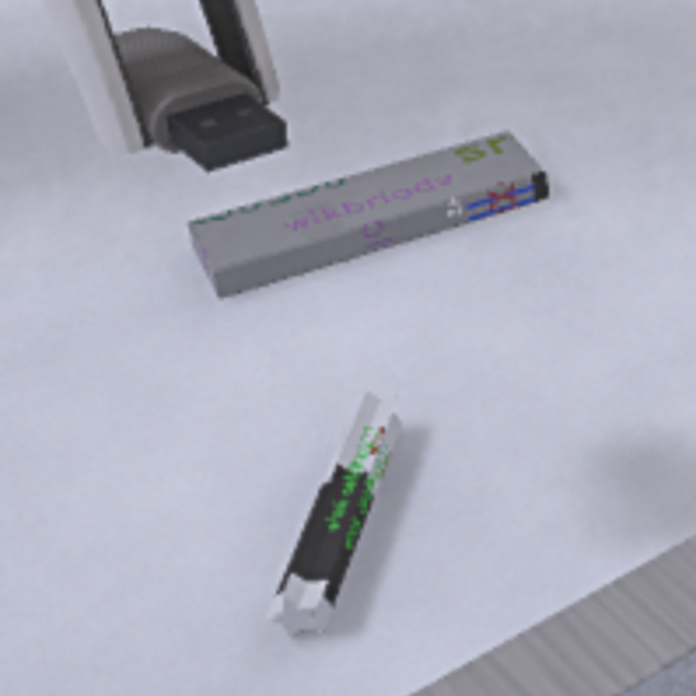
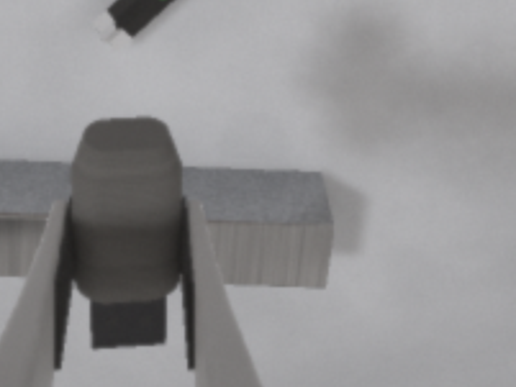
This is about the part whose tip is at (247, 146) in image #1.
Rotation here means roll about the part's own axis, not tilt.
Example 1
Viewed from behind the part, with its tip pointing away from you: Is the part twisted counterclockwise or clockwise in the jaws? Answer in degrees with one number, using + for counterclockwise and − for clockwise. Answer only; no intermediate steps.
+4
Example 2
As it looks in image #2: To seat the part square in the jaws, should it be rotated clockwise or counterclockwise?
Clockwise
